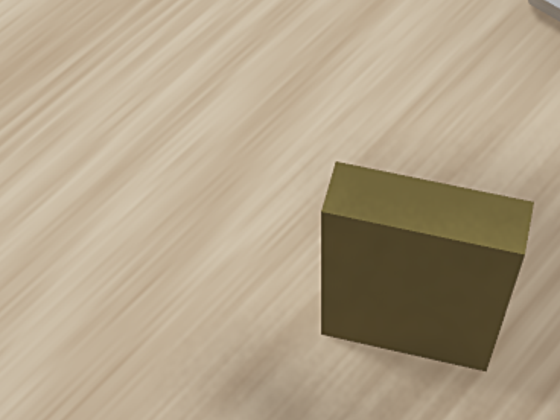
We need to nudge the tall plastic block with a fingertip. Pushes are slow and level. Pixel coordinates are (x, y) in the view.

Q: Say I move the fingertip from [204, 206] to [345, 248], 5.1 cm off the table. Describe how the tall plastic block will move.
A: It slides along with almost no turn.
